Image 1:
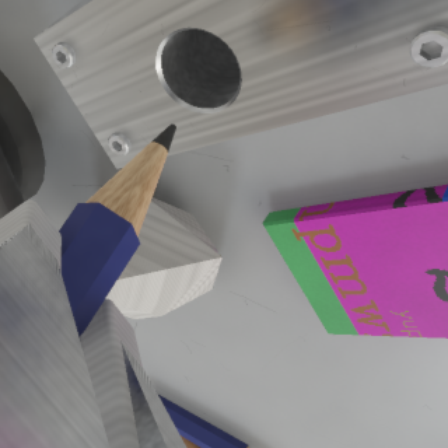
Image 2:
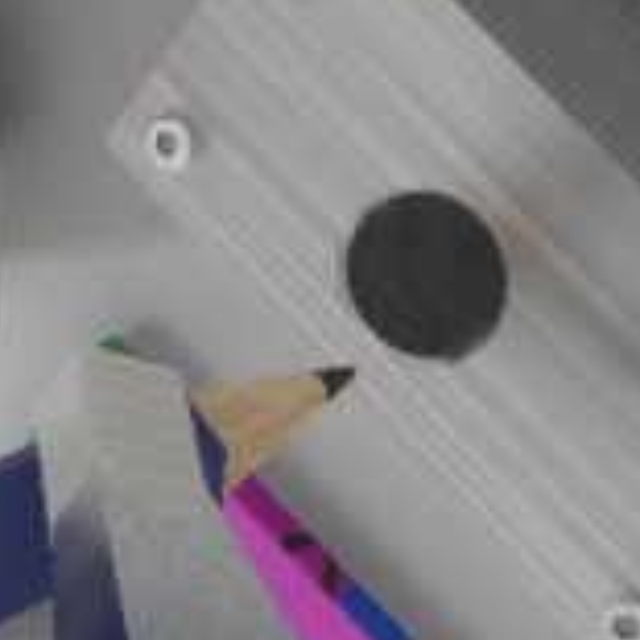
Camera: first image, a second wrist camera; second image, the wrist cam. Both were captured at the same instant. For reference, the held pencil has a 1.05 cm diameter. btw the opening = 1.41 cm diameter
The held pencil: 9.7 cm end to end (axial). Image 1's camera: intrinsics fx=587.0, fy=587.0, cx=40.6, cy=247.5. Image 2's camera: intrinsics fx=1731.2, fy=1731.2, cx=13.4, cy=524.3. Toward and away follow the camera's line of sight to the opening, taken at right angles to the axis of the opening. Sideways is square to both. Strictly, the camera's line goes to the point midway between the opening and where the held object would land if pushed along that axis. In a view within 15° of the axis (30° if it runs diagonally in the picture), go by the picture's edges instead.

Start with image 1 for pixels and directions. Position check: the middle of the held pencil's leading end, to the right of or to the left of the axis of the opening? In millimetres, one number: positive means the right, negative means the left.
3
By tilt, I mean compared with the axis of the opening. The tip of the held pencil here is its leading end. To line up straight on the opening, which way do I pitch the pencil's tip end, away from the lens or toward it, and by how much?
Away from the lens, 13°
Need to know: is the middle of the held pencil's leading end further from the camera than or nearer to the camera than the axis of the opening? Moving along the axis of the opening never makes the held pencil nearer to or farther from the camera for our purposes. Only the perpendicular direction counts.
Nearer
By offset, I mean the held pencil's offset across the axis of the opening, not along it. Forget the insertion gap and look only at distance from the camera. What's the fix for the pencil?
Move it away from the camera.
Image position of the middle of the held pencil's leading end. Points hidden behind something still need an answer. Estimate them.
(173, 126)
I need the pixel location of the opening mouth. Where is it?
(197, 72)
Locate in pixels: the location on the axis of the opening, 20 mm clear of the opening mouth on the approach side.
(131, 141)
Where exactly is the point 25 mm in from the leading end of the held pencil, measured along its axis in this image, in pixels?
(84, 260)
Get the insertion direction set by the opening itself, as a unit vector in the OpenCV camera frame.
[0.61, -0.64, 0.47]
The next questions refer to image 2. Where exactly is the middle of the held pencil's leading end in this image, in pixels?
(351, 371)
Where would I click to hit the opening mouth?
(420, 278)
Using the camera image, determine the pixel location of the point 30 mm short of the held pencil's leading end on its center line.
(56, 511)
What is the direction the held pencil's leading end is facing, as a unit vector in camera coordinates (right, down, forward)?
[0.77, -0.36, 0.52]
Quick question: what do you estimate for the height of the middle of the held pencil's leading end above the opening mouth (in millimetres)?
14 mm
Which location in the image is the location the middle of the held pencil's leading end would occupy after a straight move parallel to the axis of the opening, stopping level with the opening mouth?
(428, 320)
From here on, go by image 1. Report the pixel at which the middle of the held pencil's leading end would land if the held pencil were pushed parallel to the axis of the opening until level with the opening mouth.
(217, 78)
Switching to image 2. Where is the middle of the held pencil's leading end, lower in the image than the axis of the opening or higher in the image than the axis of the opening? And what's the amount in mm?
Lower, 3 mm
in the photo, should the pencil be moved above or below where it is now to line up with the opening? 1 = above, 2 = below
1
